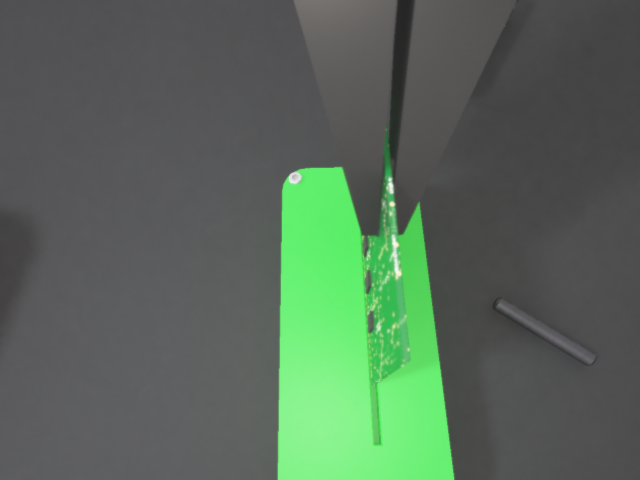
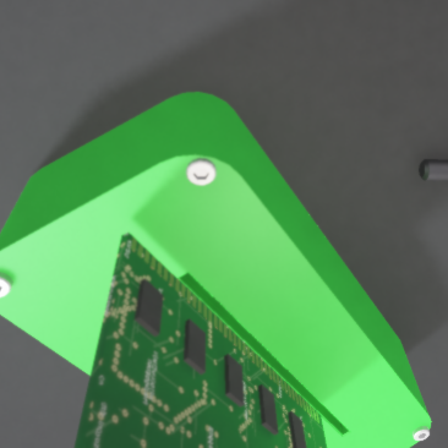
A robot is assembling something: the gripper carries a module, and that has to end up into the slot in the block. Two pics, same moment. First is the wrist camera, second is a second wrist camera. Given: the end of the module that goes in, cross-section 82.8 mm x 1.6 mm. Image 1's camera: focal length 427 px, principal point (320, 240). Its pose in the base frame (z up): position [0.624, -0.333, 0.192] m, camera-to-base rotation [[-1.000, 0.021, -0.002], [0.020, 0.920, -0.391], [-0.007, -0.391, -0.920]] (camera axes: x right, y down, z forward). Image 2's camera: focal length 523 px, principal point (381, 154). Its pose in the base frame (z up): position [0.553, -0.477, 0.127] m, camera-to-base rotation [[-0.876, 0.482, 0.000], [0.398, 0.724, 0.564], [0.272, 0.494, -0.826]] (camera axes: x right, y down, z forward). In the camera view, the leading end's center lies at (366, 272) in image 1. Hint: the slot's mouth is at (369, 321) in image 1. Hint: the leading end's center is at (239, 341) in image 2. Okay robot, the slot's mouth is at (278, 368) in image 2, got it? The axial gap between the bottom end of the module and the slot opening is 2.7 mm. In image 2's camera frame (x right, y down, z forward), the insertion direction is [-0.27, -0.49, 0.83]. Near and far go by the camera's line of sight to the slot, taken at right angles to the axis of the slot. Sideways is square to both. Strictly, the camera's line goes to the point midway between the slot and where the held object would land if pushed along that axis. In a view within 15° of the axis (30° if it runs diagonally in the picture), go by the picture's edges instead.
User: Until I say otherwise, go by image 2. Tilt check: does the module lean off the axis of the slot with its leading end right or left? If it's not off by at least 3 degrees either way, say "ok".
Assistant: ok
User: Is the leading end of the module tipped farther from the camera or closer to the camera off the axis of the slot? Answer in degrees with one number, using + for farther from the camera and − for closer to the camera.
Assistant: 0
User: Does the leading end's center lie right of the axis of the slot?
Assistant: No
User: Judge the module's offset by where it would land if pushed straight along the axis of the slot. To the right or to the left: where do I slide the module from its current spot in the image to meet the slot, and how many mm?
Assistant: To the right, 9 mm
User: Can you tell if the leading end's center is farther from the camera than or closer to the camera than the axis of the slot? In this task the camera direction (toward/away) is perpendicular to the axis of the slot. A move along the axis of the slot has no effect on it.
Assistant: Closer
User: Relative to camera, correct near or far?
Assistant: Far
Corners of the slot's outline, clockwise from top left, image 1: (360, 224), (366, 224), (381, 440), (374, 440)
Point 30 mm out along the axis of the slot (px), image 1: (379, 301)
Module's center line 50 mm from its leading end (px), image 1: (383, 215)
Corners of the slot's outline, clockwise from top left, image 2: (181, 282), (191, 276), (348, 430), (341, 434)
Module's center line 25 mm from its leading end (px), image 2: (245, 437)
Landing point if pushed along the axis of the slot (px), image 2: (238, 332)
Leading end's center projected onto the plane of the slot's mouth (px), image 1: (365, 274)
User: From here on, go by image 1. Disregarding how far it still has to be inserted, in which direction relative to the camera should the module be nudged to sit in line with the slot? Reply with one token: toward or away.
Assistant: toward
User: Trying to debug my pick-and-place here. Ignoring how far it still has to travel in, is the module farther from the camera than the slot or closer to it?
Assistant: Farther
